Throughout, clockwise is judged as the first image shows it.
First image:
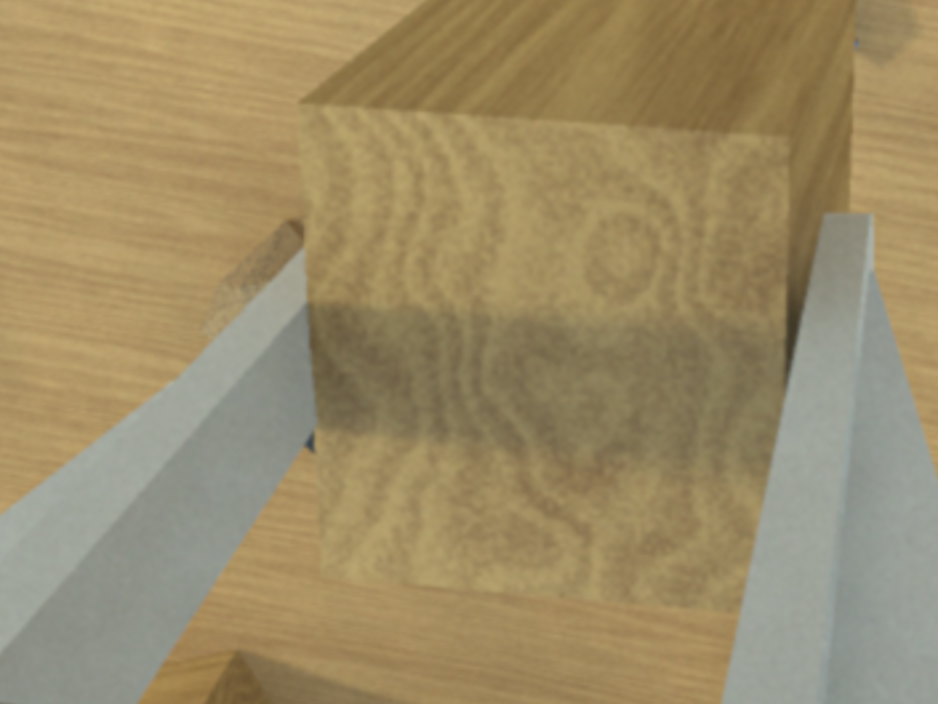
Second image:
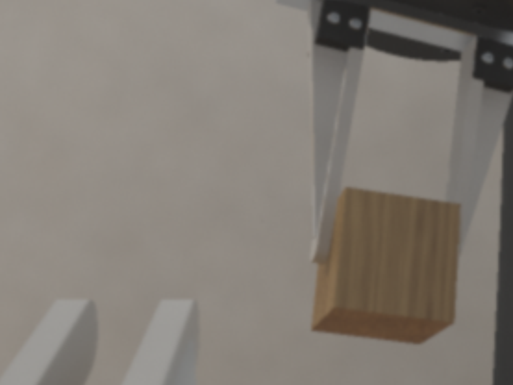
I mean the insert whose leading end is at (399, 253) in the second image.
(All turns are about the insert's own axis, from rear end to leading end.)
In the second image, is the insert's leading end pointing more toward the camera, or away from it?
Toward

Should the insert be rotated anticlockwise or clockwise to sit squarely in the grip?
Anticlockwise
